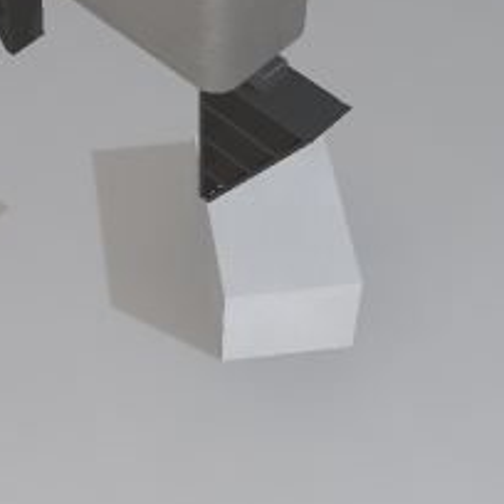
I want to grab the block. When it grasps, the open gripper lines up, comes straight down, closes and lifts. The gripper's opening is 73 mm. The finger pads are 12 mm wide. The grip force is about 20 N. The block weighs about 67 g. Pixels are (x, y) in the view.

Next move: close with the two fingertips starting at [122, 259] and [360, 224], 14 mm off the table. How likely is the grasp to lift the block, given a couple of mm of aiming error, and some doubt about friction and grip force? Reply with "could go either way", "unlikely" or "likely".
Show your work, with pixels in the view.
Way in: clear.
The fingers overlap it by 19 mm from their tips.
Width at the pads: 38 mm
Once gripped, the pads press on it head-on.
Weight: about 67 g
Center of mass: [272, 238], 2 mm horizontally from the middle of where it's gripped
The pads can hold that.
Answer: likely
